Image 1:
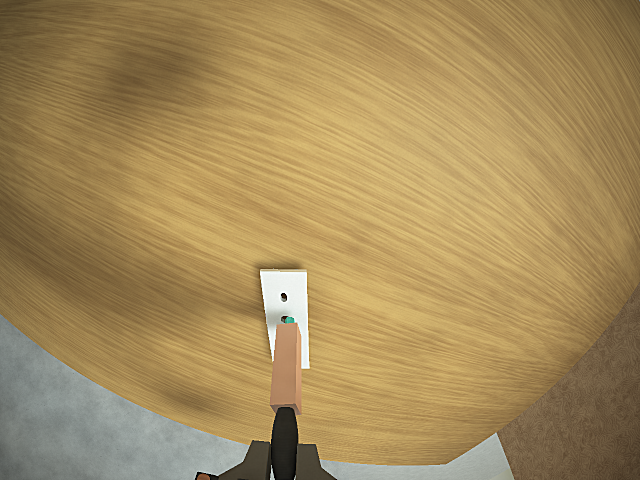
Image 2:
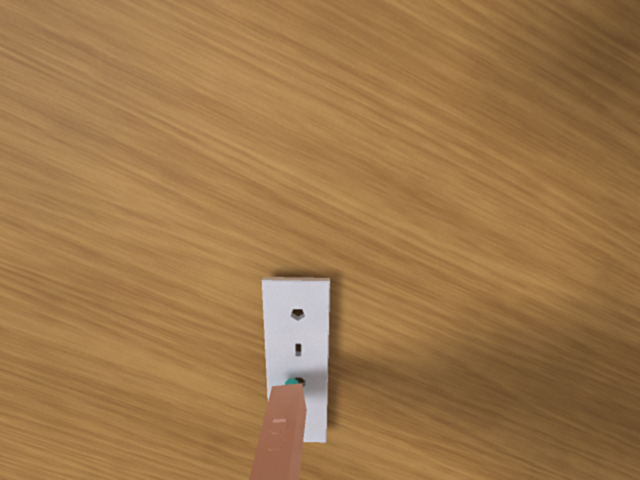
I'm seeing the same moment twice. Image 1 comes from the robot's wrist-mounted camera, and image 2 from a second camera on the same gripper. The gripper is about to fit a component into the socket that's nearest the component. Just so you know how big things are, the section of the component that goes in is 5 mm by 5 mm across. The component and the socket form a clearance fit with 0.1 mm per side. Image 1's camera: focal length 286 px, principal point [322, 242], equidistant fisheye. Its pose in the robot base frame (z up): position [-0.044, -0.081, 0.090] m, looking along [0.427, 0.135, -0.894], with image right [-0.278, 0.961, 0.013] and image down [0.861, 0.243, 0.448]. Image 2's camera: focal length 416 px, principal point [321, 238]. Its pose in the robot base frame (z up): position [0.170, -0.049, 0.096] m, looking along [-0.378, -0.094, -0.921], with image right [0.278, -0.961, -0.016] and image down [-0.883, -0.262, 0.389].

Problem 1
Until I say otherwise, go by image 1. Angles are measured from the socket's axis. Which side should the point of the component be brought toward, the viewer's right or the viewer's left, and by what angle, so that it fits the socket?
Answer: The viewer's right, 3°
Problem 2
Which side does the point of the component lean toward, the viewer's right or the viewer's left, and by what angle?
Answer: The viewer's left, 3°
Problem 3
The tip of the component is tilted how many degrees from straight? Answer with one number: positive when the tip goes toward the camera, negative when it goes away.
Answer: +4°
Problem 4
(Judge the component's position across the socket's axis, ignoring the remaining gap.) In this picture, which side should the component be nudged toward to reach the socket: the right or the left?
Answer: It should be nudged toward the left.
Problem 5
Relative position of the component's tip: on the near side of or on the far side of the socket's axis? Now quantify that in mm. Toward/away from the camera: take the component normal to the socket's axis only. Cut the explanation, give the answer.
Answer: 0.4 mm to the near side
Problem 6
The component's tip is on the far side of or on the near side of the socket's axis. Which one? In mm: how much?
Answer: 0.4 mm to the near side
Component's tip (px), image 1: [290, 319]
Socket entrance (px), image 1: [285, 319]
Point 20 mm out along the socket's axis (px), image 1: [282, 346]
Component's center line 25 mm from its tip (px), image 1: [288, 357]
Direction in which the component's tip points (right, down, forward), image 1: [-0.05, -0.51, 0.86]
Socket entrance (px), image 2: [298, 383]
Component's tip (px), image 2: [292, 383]
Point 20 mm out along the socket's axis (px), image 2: [294, 426]
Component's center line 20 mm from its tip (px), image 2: [285, 423]
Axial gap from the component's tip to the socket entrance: 0.4 mm
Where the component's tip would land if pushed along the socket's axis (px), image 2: [292, 383]
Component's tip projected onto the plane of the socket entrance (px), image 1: [290, 319]
